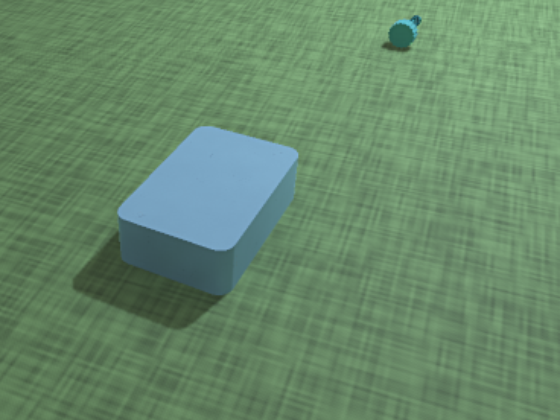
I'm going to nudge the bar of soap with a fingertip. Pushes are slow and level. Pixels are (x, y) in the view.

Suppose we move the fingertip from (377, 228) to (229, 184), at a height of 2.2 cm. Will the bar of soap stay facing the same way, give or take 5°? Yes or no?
No
